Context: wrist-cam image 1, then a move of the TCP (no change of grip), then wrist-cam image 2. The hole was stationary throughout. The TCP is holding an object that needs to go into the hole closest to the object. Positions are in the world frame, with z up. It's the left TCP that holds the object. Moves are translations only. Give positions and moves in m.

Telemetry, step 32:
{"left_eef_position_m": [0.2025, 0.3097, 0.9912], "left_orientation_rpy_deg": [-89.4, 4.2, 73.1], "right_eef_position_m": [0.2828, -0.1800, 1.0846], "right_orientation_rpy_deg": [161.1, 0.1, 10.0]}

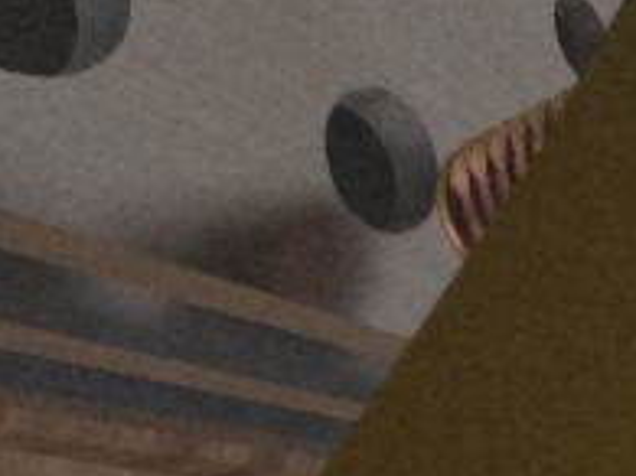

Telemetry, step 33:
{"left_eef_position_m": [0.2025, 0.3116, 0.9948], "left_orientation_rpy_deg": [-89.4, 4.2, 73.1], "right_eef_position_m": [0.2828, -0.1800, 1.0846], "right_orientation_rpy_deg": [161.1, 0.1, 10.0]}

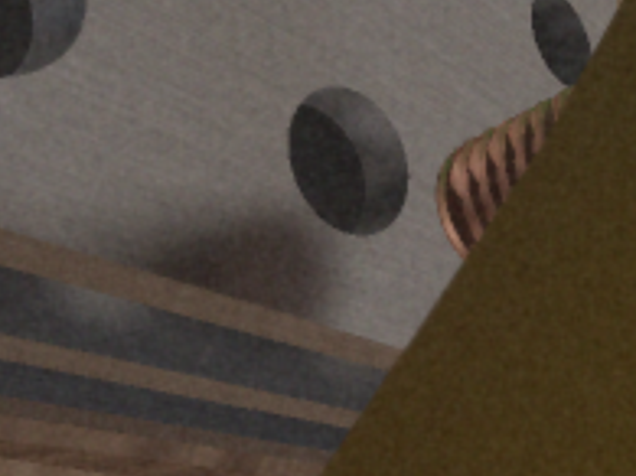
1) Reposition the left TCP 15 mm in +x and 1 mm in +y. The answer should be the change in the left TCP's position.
[0.0150, 0.0010, 0.0000]
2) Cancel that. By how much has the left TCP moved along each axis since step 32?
[0.0000, 0.0019, 0.0036]
